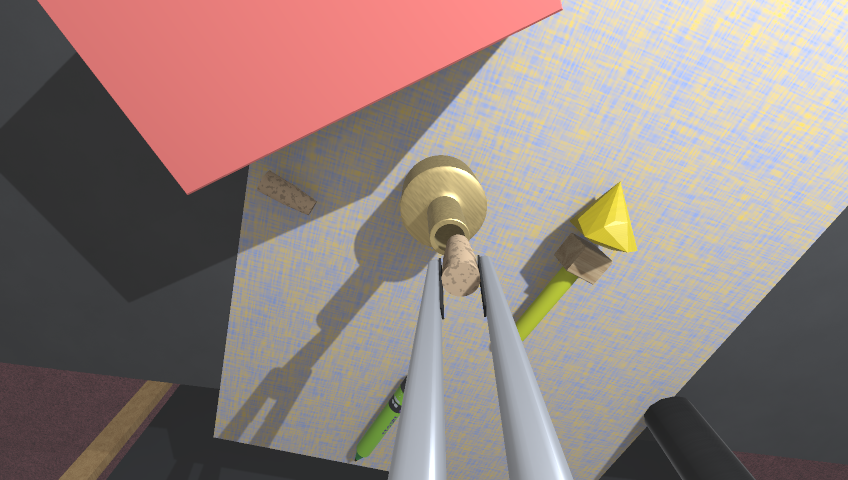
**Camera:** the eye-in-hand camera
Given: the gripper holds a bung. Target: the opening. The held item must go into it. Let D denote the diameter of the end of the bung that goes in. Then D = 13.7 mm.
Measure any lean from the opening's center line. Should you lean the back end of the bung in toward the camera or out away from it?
away
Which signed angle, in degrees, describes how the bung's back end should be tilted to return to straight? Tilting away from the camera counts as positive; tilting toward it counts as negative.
+4°
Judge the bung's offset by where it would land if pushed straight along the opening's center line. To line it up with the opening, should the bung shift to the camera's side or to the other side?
the camera's side
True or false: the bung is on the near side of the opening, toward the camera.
False
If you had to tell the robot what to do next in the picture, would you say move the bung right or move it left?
I'd say move it left.
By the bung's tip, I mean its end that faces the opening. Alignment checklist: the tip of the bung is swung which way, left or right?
right
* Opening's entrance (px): [449, 238]
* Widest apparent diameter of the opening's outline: 30 px
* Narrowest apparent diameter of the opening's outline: 27 px
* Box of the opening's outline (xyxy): [434, 224, 464, 251]
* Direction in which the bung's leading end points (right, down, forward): [0.07, -0.37, 0.93]
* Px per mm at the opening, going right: 2.1
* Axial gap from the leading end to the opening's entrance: 2.1 mm
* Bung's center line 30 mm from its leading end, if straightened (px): [466, 279]
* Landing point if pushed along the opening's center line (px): [457, 243]
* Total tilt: 5°
